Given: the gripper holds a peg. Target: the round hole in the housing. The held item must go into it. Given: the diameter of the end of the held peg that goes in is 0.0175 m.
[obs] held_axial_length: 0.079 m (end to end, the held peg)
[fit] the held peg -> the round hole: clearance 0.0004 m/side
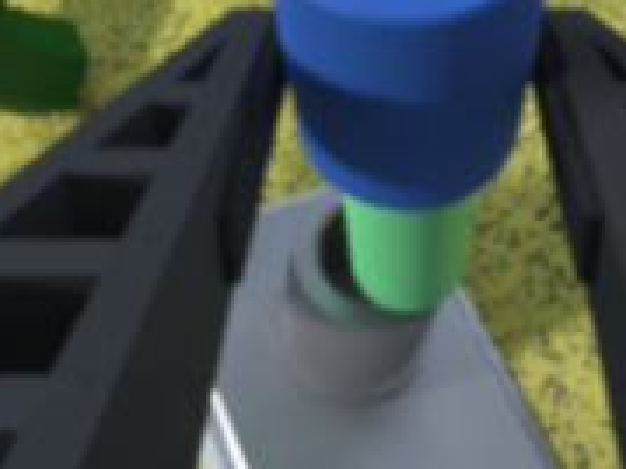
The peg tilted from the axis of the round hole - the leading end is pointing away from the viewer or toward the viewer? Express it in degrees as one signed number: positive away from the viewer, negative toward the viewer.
5.8

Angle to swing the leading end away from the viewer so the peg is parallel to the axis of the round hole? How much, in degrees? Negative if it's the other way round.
-5.8

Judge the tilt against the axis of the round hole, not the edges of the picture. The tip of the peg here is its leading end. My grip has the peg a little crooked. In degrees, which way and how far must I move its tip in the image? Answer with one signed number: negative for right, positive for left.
8.6°

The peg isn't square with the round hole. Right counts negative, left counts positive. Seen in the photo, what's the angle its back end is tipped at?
8.6°

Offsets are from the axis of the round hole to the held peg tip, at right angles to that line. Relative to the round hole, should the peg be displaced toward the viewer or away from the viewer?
Away from the viewer

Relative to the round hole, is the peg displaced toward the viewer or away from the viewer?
Toward the viewer

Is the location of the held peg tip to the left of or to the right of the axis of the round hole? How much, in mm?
Right, 5.4 mm
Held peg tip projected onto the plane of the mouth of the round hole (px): (399, 280)
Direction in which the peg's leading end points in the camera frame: [0.00, 0.57, 0.82]
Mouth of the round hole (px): (375, 249)
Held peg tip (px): (409, 256)
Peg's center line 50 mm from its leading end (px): (409, 79)
